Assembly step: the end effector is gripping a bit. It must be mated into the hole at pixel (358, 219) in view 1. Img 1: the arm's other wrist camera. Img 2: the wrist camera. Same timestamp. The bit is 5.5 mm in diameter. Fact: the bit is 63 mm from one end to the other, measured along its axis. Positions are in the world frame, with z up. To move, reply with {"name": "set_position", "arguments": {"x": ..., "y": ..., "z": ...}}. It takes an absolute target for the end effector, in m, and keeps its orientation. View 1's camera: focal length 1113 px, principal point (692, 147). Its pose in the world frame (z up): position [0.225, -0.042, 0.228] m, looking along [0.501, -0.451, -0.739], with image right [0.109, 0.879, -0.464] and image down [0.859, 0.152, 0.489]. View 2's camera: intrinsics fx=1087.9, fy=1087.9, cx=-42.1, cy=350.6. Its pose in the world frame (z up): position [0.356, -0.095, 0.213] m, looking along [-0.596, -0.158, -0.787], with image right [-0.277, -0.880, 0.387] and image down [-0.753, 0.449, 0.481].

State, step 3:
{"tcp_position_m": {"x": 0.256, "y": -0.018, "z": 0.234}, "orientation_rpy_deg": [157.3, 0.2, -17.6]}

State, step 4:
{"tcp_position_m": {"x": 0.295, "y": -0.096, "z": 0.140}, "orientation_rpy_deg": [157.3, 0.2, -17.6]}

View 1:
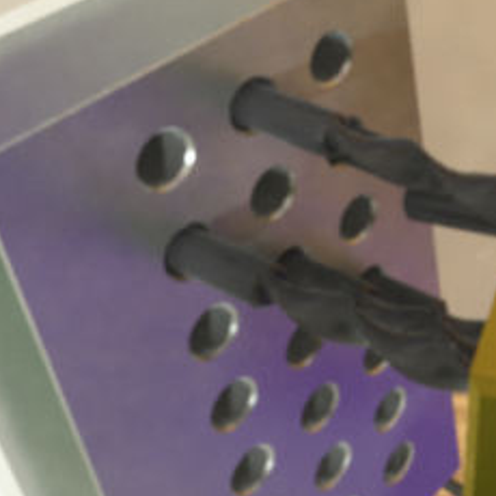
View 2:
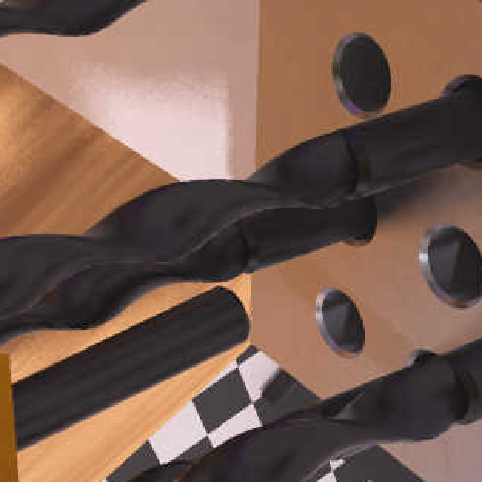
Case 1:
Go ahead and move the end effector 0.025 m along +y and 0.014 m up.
{"name": "set_position", "arguments": {"x": 0.295, "y": -0.071, "z": 0.154}}

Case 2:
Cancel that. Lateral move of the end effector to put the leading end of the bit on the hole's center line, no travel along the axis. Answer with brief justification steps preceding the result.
Now at {"x": 0.295, "y": -0.096, "z": 0.140}
Move by {"x": 0.015, "y": -0.002, "z": -0.007}
x: 0.295 + 0.015 = 0.310
y: -0.096 - 0.002 = -0.098
z: 0.140 - 0.007 = 0.133
Final answer: {"name": "set_position", "arguments": {"x": 0.310, "y": -0.098, "z": 0.133}}
